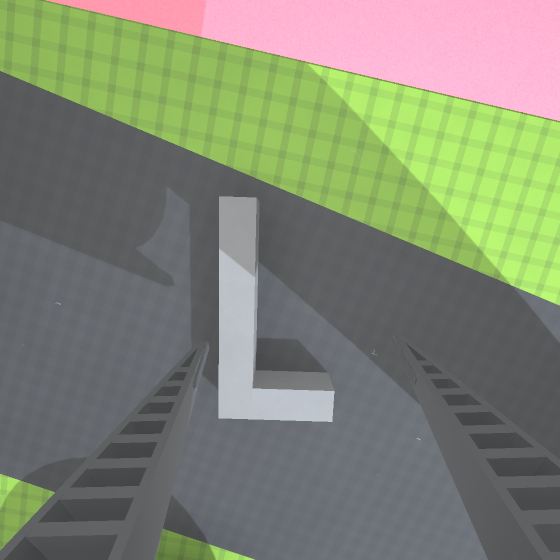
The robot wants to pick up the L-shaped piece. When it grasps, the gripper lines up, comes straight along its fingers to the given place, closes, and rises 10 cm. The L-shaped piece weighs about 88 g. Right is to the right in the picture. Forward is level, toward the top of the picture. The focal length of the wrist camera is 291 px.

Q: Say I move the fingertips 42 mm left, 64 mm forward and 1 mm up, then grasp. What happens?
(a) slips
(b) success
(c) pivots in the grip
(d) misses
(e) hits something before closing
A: d

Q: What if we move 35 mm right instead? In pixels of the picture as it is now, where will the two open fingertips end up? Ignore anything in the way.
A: [269, 344] and [452, 339]

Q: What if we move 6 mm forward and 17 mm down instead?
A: [214, 326] and [382, 321]

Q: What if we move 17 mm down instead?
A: [215, 334] and [381, 329]

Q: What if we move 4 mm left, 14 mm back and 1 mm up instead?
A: [202, 368] and [383, 363]

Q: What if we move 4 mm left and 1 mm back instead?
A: [202, 345] and [385, 340]

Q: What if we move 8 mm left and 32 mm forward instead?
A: [193, 290] and [381, 285]
